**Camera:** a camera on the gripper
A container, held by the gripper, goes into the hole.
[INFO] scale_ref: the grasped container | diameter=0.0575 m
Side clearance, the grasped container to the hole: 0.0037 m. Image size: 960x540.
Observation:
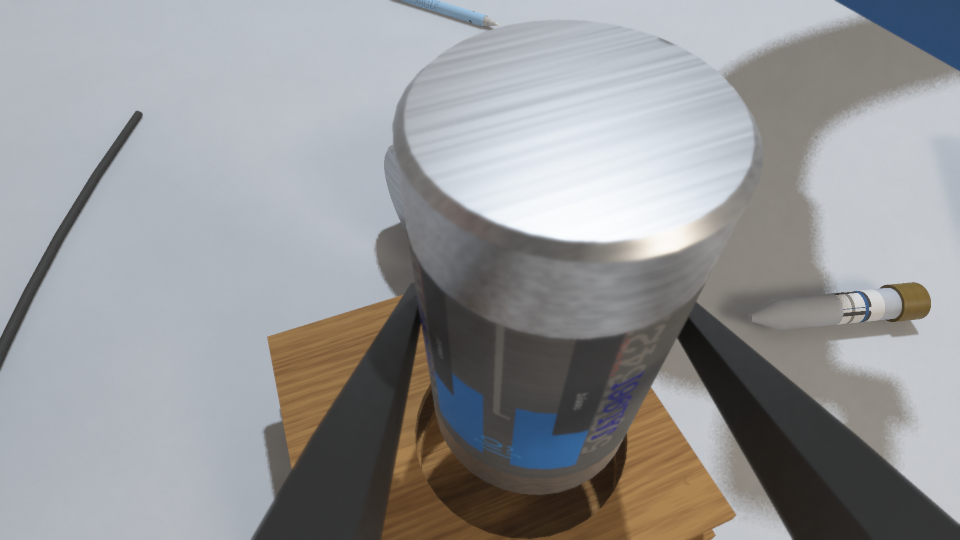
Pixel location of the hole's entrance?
(520, 426)

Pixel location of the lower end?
(530, 398)

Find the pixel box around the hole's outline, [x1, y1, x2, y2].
[415, 338, 626, 538]

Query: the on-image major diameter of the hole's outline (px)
213 px

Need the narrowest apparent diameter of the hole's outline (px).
197 px

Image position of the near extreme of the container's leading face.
(520, 488)

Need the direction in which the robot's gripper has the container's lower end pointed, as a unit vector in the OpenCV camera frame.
[0.00, 0.60, 0.80]

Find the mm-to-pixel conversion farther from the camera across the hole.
3.0

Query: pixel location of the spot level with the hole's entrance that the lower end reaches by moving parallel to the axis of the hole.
(528, 412)

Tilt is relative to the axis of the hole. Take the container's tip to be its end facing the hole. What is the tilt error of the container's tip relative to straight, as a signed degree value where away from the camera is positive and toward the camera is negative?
+3°

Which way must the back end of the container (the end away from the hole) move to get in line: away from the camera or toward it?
Away from the camera

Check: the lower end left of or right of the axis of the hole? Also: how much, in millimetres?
Right, 2 mm

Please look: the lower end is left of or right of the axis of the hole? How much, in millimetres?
Right, 2 mm

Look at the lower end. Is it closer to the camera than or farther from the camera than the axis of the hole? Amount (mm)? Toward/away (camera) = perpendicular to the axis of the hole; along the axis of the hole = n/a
Farther, 5 mm

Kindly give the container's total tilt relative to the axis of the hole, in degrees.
3°
